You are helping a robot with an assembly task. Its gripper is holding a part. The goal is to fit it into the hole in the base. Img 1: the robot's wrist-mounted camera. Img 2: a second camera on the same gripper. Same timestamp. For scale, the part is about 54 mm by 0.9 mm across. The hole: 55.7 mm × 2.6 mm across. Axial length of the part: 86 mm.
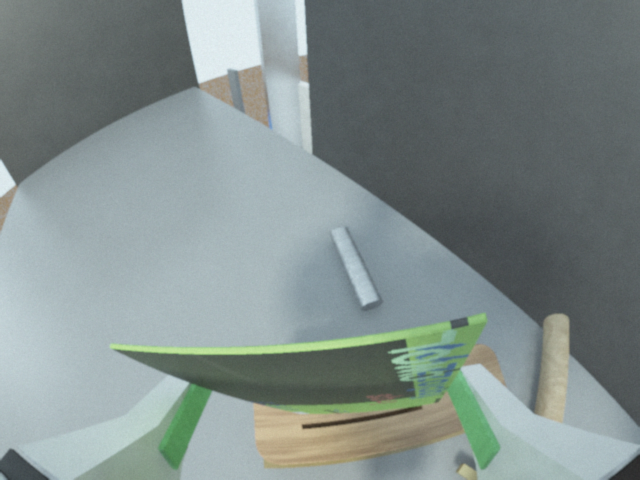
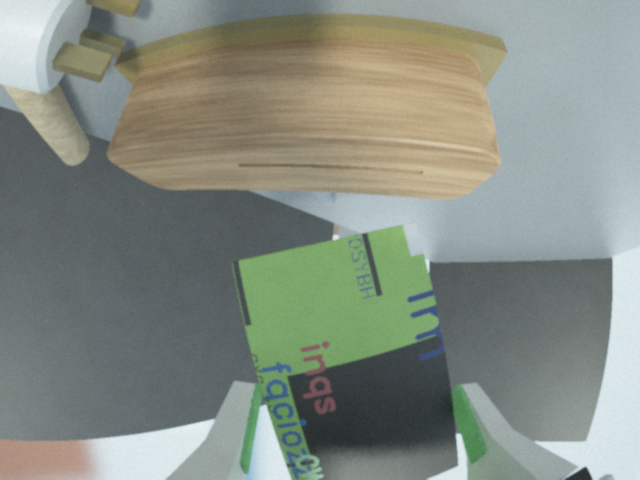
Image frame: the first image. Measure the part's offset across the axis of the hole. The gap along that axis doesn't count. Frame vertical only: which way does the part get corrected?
Toward the bottom
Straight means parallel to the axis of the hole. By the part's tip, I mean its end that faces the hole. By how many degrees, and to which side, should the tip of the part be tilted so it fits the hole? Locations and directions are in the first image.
17° to the left
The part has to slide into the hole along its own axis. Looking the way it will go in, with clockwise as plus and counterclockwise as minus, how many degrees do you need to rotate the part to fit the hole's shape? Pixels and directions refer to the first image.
-7°
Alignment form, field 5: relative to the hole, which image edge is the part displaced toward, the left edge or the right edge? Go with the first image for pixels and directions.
Left edge
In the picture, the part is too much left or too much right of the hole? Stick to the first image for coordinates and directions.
Too much left
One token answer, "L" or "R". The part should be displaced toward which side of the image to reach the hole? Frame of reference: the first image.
R
